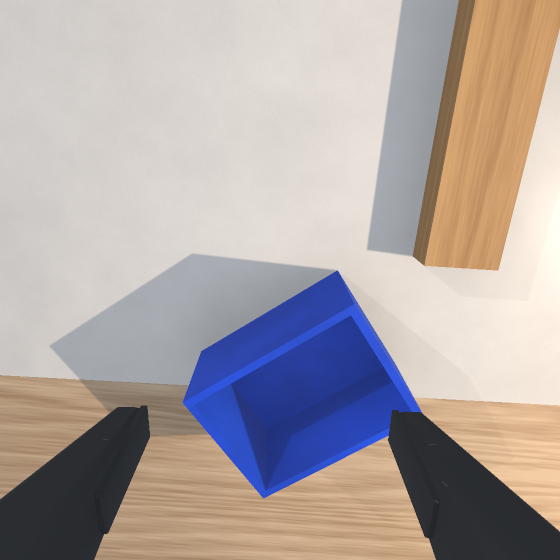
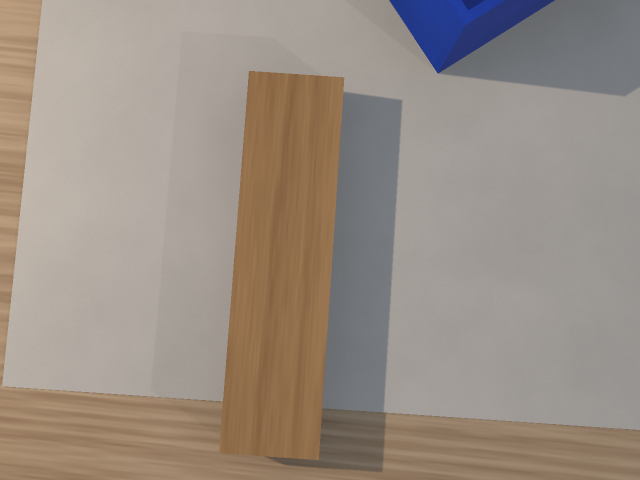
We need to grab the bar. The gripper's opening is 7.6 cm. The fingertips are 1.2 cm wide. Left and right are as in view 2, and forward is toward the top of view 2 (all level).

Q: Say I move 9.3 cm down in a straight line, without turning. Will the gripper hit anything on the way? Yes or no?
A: Yes
